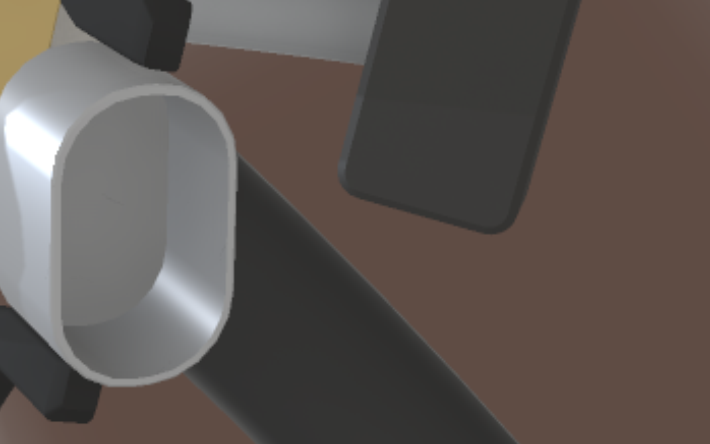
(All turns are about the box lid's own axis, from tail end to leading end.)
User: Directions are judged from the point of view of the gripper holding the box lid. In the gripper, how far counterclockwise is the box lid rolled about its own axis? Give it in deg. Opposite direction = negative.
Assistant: -13

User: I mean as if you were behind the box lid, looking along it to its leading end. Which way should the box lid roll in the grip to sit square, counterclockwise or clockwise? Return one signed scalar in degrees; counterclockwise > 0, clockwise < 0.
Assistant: +13

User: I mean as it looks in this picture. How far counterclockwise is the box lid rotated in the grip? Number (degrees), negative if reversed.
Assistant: +13
